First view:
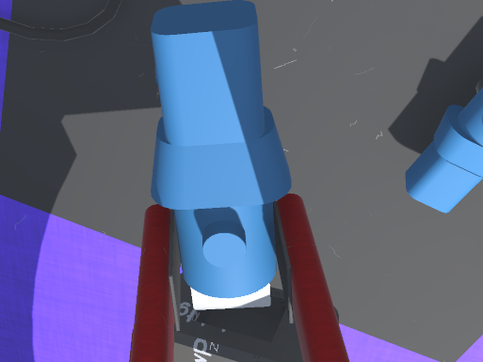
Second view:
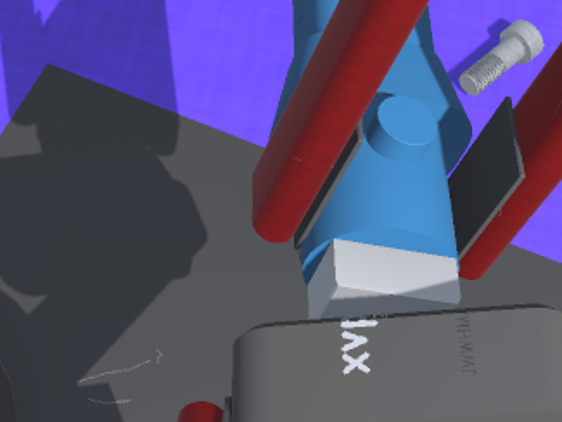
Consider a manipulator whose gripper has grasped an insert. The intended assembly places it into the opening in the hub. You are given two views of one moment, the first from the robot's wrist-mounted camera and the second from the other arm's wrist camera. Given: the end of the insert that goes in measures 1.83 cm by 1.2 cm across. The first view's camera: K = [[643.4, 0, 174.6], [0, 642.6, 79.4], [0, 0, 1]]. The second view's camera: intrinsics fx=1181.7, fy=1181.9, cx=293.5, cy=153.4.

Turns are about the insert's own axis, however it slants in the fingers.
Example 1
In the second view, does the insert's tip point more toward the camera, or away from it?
toward
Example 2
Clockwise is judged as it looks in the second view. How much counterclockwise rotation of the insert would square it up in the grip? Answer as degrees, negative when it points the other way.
-2
